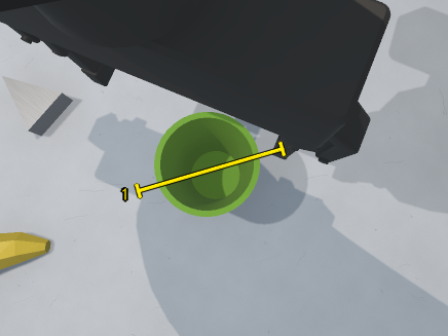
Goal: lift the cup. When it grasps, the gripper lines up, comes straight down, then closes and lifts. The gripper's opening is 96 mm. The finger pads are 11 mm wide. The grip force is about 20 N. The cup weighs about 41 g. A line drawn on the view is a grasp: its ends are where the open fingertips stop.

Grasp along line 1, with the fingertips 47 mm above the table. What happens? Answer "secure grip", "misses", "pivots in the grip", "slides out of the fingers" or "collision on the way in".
secure grip
